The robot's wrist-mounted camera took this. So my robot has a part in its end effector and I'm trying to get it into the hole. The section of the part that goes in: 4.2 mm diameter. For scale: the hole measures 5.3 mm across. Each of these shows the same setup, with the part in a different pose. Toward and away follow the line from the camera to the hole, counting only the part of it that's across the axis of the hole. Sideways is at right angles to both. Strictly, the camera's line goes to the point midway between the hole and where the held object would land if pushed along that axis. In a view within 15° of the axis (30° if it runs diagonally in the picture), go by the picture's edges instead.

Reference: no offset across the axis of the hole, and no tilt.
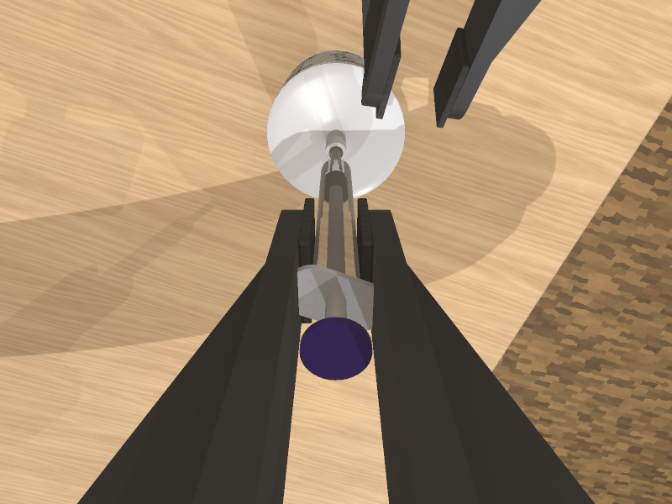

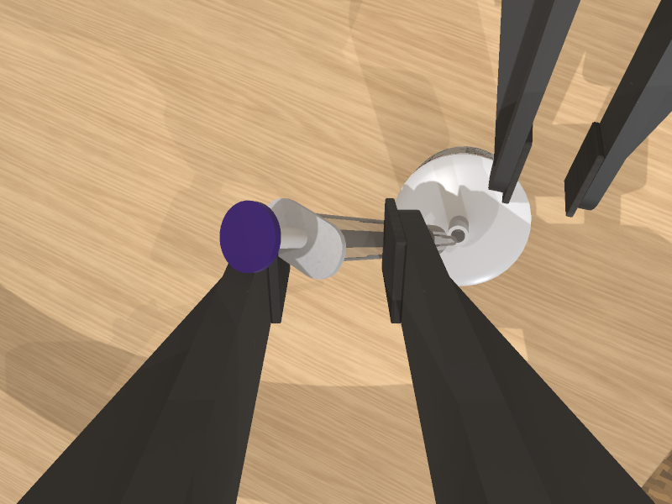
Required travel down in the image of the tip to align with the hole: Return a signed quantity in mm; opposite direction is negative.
0

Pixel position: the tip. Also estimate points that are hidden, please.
[452, 240]

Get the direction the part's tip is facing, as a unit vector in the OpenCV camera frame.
[0.51, -0.01, 0.86]

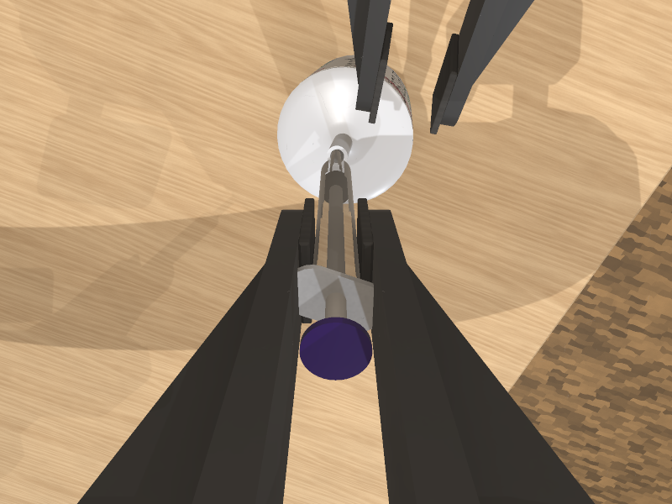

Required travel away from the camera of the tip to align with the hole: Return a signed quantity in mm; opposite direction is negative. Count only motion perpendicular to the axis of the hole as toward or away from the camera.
+1

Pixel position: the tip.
[335, 154]

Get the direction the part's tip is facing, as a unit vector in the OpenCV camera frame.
[0.00, -0.46, 0.89]

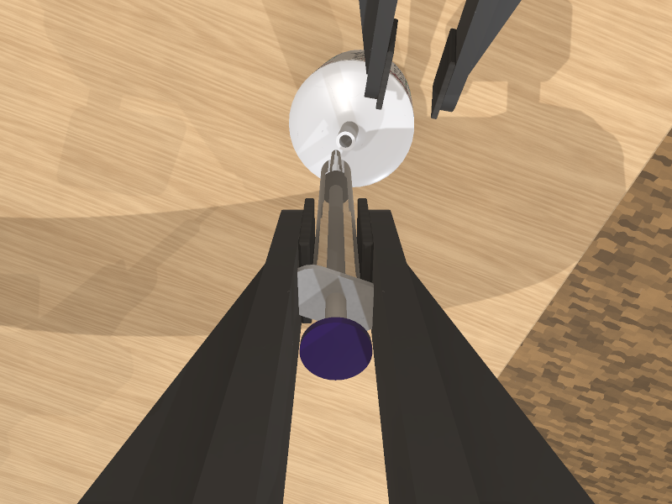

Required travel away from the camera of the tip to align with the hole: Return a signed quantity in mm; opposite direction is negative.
+1

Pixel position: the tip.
[335, 154]

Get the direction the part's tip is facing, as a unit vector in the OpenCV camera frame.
[0.00, -0.46, 0.89]
